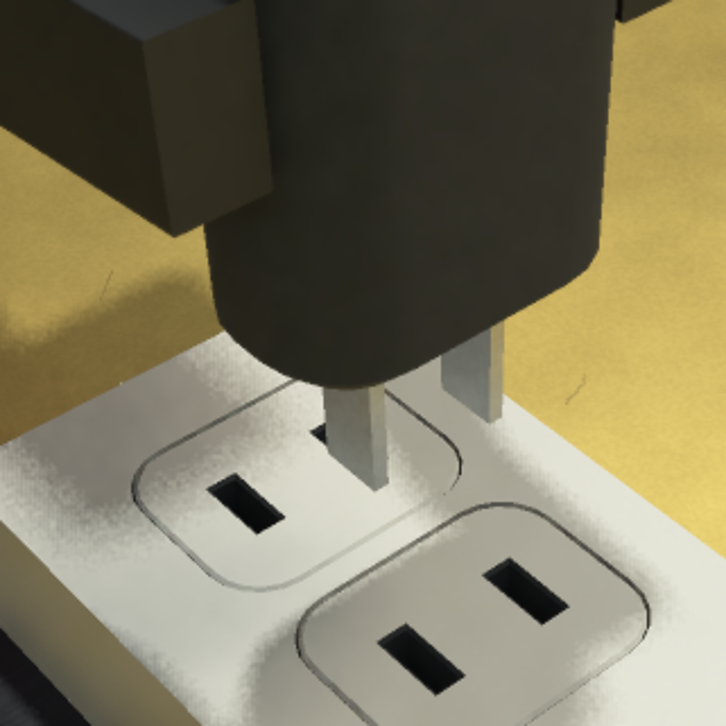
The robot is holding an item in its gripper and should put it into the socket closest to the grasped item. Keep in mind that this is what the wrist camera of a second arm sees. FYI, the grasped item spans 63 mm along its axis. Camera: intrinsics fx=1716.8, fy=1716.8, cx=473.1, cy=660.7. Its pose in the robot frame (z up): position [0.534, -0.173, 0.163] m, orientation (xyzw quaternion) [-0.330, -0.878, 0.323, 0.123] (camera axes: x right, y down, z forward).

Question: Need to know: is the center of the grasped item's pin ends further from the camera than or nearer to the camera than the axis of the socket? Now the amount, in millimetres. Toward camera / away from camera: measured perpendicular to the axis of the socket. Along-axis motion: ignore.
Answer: 5.8 mm further

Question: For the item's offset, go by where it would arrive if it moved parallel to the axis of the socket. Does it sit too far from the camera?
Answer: Yes.

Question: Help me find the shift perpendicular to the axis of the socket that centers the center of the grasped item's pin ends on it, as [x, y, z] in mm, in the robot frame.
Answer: [-0.1, 7.6, 0.0]
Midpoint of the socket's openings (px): (474, 624)
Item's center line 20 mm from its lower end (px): (410, 242)
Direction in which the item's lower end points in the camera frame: [0.00, 0.65, 0.76]

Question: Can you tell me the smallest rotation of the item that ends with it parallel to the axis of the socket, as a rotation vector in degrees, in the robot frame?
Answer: [0, 0, 0]

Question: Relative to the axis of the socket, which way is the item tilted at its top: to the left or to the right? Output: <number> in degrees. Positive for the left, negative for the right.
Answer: 0
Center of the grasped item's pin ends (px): (416, 438)

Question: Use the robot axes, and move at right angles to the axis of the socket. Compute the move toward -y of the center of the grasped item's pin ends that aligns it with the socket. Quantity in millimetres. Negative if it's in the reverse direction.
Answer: -7.6

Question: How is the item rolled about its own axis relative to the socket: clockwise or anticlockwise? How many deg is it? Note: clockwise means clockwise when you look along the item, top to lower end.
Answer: 0°
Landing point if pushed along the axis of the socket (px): (420, 578)
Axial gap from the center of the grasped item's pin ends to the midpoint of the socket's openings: 17.6 mm

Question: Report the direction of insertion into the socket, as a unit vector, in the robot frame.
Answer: [0.00, 0.00, -1.00]
